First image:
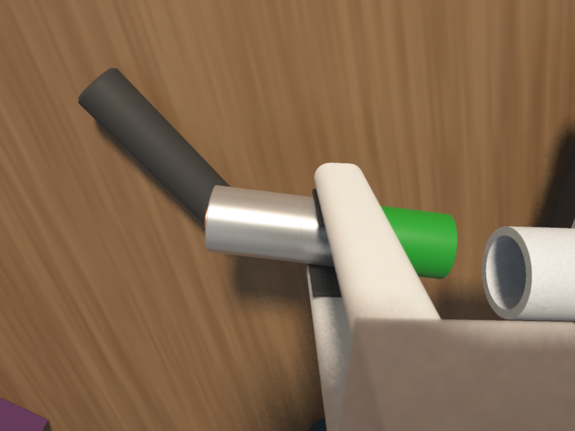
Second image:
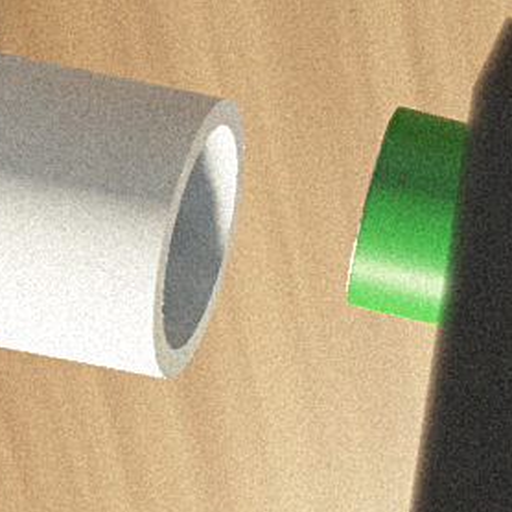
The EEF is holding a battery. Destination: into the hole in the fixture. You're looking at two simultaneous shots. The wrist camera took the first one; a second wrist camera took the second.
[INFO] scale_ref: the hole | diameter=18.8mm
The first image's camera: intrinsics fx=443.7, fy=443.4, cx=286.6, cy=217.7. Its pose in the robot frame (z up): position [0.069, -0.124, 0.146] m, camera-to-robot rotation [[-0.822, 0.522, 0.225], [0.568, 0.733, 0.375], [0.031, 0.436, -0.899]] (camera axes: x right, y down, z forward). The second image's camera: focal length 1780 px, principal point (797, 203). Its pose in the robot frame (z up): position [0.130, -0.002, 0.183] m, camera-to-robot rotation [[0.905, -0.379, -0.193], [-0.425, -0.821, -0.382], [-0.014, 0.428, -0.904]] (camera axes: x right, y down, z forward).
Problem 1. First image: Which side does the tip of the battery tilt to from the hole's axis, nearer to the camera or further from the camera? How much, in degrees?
0.6° nearer
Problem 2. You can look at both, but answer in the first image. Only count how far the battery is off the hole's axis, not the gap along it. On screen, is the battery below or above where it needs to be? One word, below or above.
above
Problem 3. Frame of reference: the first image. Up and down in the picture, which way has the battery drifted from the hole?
Up
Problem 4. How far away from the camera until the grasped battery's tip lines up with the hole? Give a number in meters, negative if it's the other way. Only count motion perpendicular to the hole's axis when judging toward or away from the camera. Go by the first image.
-0.010
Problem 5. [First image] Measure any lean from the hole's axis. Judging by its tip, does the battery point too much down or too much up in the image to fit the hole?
down
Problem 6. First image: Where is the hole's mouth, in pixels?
(504, 272)
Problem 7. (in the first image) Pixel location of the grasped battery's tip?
(444, 246)
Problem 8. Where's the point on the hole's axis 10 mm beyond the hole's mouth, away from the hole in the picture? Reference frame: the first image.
(466, 271)
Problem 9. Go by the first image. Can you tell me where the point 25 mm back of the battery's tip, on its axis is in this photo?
(355, 235)
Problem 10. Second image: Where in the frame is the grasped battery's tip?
(370, 204)
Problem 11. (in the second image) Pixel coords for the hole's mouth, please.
(201, 238)
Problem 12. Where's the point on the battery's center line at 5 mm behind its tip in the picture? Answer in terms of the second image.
(426, 217)
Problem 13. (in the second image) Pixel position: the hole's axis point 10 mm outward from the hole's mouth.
(321, 261)
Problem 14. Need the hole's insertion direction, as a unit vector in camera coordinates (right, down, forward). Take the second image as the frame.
[-0.98, -0.20, -0.08]
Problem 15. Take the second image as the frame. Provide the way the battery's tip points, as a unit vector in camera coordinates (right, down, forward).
[-0.96, -0.24, -0.16]
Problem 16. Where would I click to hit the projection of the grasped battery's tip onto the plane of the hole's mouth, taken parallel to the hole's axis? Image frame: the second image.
(244, 178)
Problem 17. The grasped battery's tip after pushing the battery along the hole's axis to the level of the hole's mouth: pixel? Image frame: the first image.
(484, 247)
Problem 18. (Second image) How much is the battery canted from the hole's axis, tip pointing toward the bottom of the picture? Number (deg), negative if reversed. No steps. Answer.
-2.2
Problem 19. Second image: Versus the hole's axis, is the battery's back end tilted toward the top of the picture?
no
